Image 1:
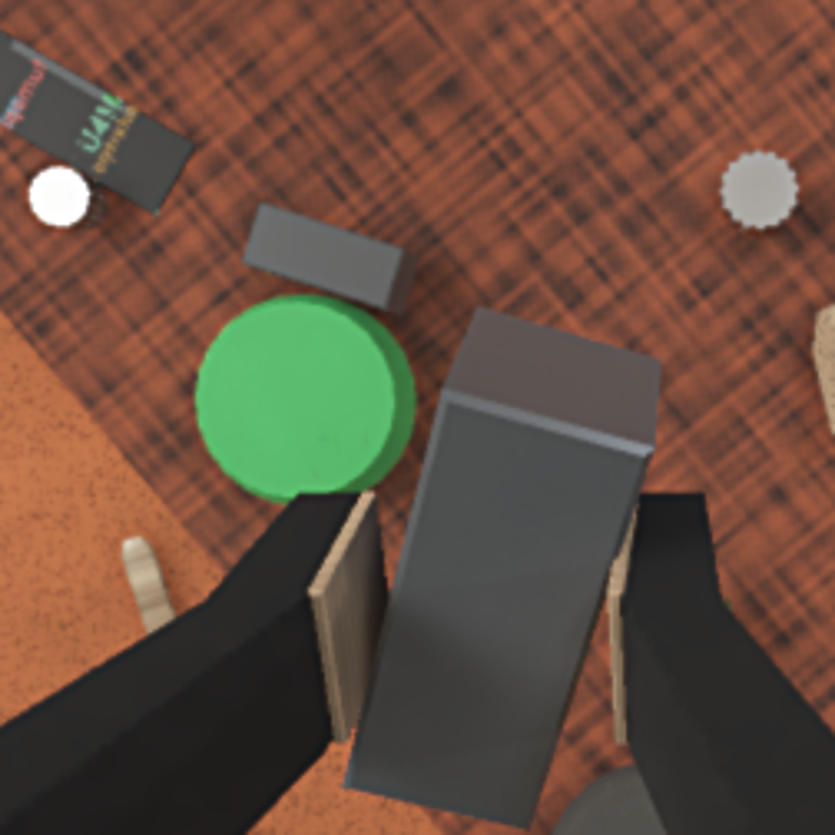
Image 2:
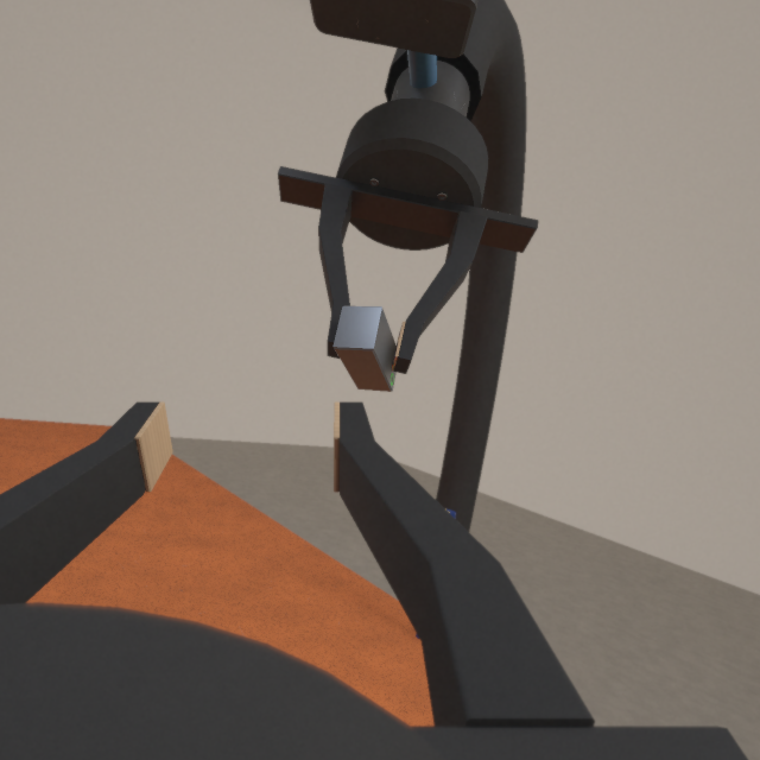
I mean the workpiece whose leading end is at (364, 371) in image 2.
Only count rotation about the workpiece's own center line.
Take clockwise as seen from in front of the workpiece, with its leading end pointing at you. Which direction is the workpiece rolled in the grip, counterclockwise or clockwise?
counterclockwise
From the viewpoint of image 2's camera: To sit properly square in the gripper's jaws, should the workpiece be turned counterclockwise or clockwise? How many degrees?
clockwise, 18°
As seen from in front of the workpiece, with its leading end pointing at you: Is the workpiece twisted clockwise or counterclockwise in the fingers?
counterclockwise
